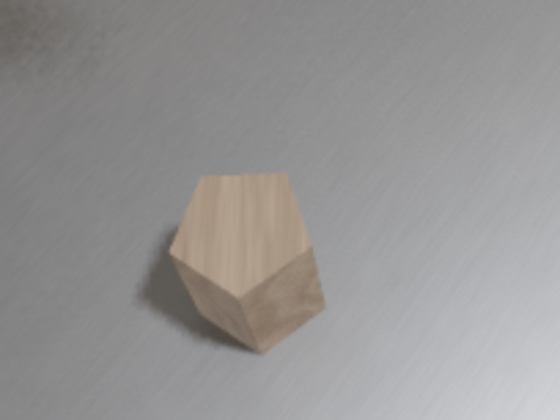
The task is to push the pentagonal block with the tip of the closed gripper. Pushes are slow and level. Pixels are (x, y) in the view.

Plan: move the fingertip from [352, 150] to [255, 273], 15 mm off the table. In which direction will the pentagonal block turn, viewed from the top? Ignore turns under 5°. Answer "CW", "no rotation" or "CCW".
no rotation
